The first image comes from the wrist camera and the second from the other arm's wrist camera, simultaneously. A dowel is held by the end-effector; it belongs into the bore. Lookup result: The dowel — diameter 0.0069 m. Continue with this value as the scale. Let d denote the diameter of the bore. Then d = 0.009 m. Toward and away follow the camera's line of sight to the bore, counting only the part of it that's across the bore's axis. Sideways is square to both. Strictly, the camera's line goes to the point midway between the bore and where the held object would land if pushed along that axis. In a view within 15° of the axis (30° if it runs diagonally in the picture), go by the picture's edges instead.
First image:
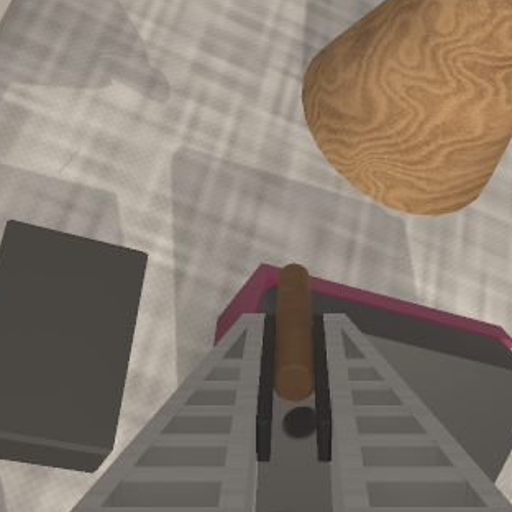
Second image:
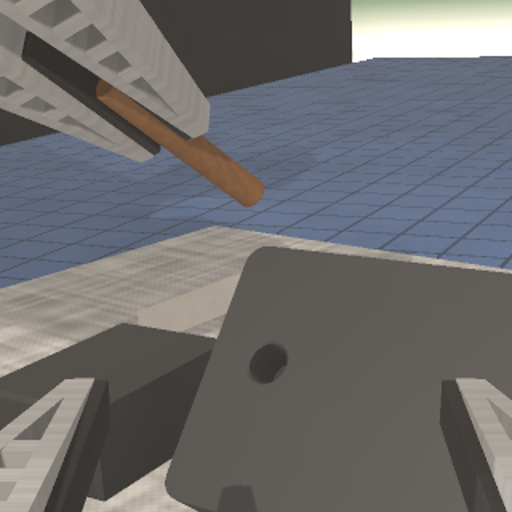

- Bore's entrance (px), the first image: (301, 423)
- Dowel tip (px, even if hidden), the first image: (294, 277)
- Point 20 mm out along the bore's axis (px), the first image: (319, 474)
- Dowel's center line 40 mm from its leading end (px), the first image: (294, 365)
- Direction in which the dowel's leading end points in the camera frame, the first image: [0.00, -0.34, 0.94]
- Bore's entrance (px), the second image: (267, 362)
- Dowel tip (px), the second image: (253, 194)
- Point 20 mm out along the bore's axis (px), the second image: (221, 324)
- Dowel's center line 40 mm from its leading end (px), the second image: (130, 101)
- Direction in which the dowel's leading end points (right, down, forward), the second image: [0.60, 0.40, 0.69]
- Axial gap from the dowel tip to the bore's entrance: 4 mm
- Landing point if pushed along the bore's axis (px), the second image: (261, 203)
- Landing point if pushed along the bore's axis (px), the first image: (290, 270)

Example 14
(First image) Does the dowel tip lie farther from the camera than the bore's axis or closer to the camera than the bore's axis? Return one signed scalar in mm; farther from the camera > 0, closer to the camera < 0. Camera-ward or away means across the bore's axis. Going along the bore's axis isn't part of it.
-39

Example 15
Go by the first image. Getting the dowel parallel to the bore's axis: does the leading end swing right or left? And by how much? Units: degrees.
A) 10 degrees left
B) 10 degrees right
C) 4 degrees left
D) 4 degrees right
A

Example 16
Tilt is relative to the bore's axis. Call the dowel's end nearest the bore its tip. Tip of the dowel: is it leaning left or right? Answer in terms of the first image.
Right.

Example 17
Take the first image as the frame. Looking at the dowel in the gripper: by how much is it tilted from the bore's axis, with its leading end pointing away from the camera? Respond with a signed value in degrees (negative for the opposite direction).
5

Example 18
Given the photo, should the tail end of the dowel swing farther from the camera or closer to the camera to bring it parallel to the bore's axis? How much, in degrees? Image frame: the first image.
Farther, 5 degrees

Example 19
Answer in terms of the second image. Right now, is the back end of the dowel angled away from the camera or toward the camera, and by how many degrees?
Away from the camera, 8 degrees

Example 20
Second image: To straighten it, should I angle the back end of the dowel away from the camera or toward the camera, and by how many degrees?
Toward the camera, 8 degrees
